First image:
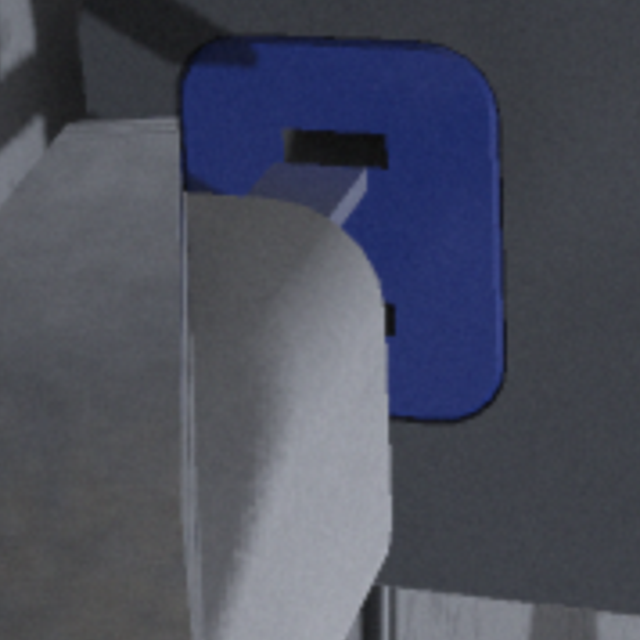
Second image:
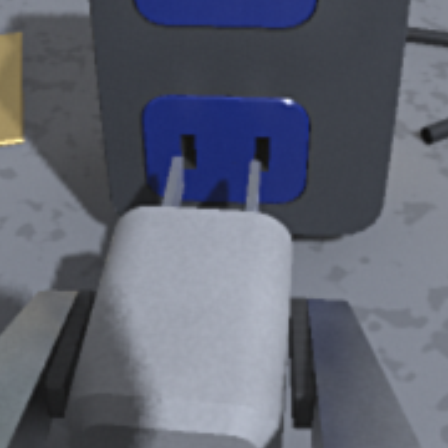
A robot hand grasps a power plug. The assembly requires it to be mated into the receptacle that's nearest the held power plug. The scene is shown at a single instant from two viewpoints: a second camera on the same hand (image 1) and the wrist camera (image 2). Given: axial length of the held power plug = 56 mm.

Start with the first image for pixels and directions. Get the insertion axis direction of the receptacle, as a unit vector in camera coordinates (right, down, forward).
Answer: [0.30, -0.36, 0.88]
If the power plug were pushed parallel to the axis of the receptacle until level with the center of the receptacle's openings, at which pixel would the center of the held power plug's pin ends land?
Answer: (352, 222)
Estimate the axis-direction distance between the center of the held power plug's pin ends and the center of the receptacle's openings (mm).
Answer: 6.9 mm
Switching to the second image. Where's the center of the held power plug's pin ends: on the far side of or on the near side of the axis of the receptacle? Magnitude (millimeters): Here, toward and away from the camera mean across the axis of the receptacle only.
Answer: near side, 0.9 mm
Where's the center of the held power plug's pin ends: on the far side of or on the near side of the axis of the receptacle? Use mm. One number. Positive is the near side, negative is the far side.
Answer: 0.9
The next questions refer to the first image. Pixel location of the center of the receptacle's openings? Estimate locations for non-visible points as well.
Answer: (339, 233)
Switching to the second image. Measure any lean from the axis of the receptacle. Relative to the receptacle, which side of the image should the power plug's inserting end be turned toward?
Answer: Left
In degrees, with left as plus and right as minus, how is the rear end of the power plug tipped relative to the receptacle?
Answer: +2°
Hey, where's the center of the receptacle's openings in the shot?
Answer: (225, 153)
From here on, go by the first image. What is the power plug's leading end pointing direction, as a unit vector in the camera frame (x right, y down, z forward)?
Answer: [0.32, -0.34, 0.89]
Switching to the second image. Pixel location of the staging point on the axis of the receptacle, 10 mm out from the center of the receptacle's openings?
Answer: (221, 189)
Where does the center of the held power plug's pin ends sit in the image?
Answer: (216, 172)
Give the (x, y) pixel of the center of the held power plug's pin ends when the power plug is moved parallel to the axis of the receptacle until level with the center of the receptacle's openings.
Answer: (219, 148)
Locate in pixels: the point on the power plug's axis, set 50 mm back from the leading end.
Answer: (176, 424)
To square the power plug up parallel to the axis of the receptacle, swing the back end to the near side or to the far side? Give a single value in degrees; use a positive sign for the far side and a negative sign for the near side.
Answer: -1
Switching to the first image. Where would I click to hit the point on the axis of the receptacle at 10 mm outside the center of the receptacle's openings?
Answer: (299, 295)
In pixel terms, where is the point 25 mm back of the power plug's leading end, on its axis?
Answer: (200, 439)
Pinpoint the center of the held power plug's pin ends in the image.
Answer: (325, 263)
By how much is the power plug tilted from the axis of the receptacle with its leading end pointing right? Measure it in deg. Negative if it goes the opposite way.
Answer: 1
